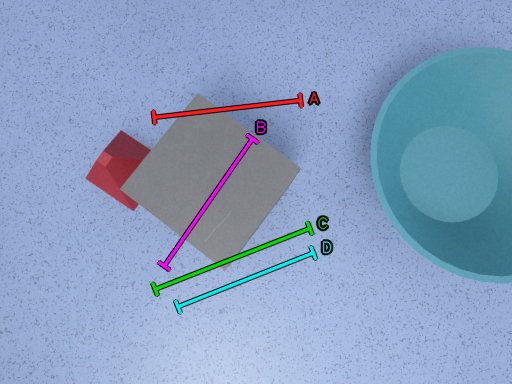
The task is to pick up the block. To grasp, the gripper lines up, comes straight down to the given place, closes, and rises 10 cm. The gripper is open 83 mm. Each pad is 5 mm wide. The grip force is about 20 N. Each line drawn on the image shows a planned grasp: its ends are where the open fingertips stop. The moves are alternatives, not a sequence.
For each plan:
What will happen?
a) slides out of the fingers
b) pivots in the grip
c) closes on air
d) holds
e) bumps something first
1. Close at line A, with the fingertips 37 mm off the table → a
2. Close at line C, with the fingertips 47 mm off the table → a
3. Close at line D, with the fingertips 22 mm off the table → c
